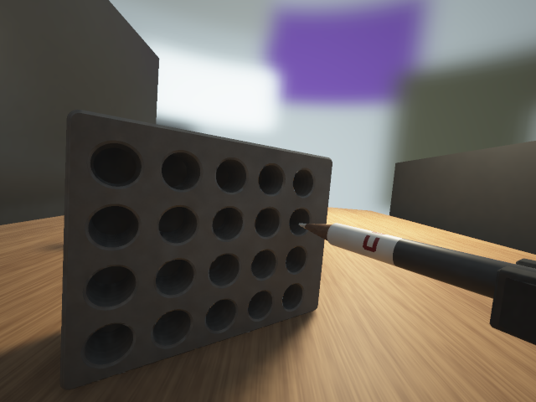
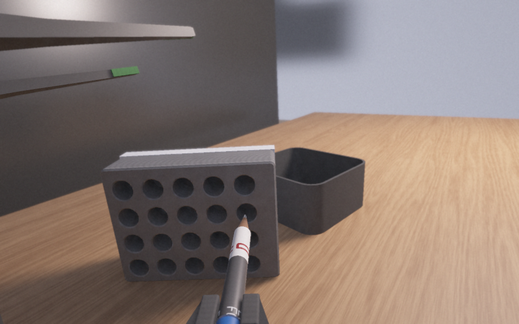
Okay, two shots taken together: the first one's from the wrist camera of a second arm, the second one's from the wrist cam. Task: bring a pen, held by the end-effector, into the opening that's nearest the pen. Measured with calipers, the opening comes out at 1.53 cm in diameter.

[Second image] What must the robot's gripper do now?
It's lined up and straight, so slide it straight in.
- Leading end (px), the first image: (299, 224)
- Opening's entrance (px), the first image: (300, 222)
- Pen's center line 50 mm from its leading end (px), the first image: (383, 247)
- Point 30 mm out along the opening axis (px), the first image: (344, 233)
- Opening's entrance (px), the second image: (246, 213)
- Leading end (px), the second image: (245, 215)
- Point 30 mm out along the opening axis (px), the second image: (243, 235)
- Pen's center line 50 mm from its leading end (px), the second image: (239, 256)
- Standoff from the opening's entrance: 0 mm
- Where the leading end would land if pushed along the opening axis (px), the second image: (245, 215)
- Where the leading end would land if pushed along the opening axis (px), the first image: (299, 224)
